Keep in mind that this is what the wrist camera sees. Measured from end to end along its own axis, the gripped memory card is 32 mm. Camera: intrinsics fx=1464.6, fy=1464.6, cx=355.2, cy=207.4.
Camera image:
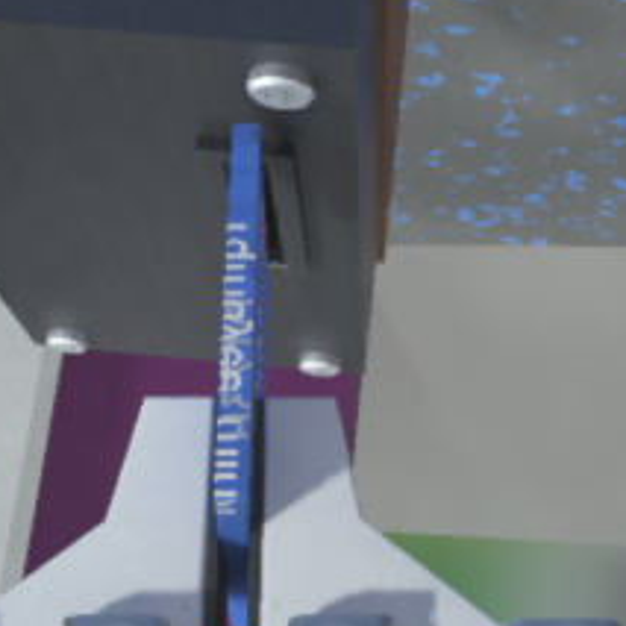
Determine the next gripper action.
Tilt the gripped memory card's tail end 4° left and 15° farther from the camera, pivoting on its leading end. Shift the gripped memory card 1 mm right and 10 mm farther from the camera. Then guide it straight in.
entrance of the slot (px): (257, 219)
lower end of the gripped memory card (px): (252, 213)
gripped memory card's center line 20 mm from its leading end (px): (244, 423)
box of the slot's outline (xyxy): [225, 163, 284, 267]
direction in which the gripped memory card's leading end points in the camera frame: [-0.01, -0.80, 0.59]
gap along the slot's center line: 3 mm
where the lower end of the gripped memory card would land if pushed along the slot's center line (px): (257, 178)
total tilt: 16°
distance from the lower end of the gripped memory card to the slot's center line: 10 mm
